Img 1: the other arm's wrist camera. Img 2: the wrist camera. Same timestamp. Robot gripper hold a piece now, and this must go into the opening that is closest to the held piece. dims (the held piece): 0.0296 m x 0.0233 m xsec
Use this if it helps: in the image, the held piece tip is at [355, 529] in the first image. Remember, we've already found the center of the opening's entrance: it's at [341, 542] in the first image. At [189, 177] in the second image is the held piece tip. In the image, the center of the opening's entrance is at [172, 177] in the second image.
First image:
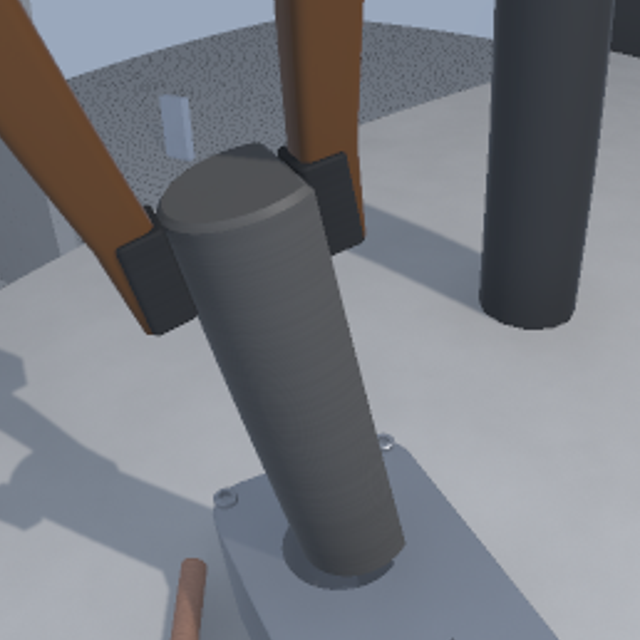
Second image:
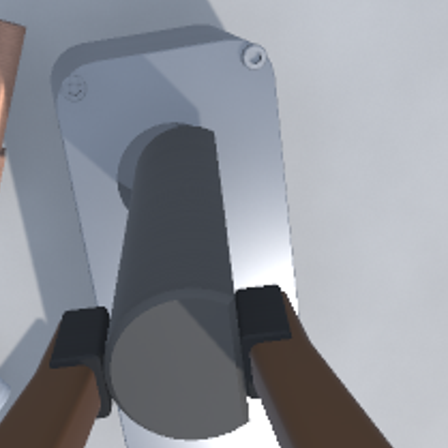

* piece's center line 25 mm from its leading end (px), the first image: [333, 466]
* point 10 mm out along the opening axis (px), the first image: [338, 516]
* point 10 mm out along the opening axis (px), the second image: [178, 187]
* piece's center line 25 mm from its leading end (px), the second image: [189, 210]
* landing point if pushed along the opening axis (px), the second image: [187, 174]
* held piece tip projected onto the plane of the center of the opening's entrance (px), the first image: [355, 537]
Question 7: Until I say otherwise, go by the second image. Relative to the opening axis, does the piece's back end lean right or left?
left
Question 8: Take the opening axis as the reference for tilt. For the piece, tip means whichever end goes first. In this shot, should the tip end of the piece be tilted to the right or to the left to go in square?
It should be tilted to the left.
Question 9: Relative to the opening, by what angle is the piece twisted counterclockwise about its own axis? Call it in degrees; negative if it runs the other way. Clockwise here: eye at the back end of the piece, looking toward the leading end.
0
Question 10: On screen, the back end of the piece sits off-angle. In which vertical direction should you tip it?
Up
